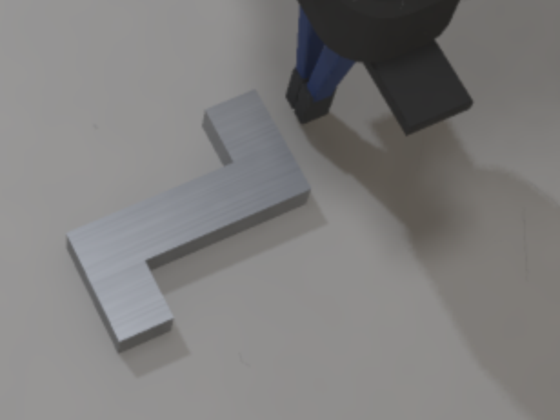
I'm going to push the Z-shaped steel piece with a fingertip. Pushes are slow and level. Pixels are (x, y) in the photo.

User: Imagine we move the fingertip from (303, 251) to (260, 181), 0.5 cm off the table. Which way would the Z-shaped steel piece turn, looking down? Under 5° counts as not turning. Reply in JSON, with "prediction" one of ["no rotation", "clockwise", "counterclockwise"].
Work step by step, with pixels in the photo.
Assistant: In the photo, it goes mostly up.
The center of mass is at (188, 218).
The push's line passes right of the center of mass.
Pushing up, right of the center of mass, turns it counterclockwise.
Answer: {"prediction": "counterclockwise"}
